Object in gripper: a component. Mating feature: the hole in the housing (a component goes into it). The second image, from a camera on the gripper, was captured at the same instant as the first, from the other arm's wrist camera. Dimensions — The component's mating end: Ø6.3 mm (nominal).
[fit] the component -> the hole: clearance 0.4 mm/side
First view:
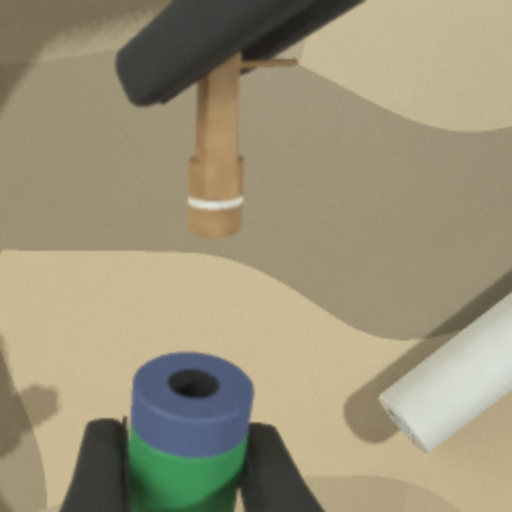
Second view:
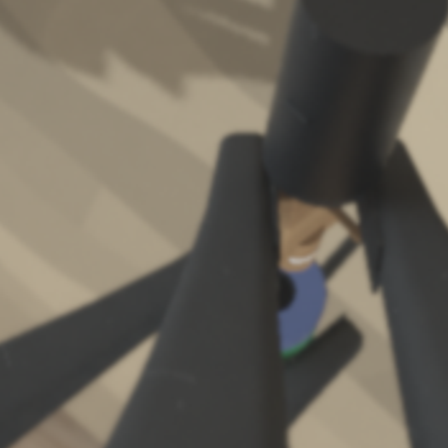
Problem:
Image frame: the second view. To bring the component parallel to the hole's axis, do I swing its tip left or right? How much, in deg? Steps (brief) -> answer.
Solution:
Tip at (292, 250)
50 mm back along its center line: (362, 29)
If it were straight, that would be at (326, 107)
The difference has a component of 40.1 px right
At about 10.69 px/mm, that's 40.1 / 10.69 = 3.8 mm
Its back end leans asin(3.8 / 50) = 4° that way, so its tip points left
Final answer: right, 4°
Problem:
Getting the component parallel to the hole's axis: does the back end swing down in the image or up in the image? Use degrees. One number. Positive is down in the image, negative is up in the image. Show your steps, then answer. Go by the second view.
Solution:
Tip at (292, 250)
50 mm back along its center line: (362, 29)
If it were straight, that would be at (326, 107)
The difference has a component of 82.0 px up in the image
At about 9.82 px/mm, that's 82.0 / 9.82 = 8.4 mm
Its back end leans asin(8.4 / 50) = 10° that way, so its tip points down in the image
Final answer: 10
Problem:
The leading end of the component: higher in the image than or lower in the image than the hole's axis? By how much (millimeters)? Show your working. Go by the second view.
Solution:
Tip at (292, 250), hole at (273, 290)
Gap along the axis ≈ 21.4 mm
Pushed straight in, it lands at (283, 287)
Its miss has a component of 2.9 px up in the image
Scale that way ≈ 6.42 px/mm
Offset = 2.9 / 6.42 = 0.5 mm
Final answer: higher, 0.5 mm
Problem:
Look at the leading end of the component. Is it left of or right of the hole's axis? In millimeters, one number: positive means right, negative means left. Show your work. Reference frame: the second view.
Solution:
Tip at (292, 250), hole at (273, 290)
Gap along the axis ≈ 21.4 mm
Pushed straight in, it lands at (283, 287)
Its miss has a component of 10.2 px right
Scale that way ≈ 6.58 px/mm
Offset = 10.2 / 6.58 = 1.6 mm
Final answer: 1.6
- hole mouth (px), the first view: (193, 383)
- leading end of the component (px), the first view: (215, 230)
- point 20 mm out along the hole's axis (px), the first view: (209, 246)
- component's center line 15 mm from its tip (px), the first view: (217, 96)
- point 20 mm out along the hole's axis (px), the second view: (280, 256)
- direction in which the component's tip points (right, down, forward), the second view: [-0.09, 0.45, 0.89]
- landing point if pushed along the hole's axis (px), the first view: (197, 377)
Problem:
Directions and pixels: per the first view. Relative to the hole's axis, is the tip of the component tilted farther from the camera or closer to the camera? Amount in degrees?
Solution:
closer, 9°
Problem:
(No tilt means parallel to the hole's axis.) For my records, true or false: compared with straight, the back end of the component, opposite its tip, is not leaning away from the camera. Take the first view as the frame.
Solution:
False
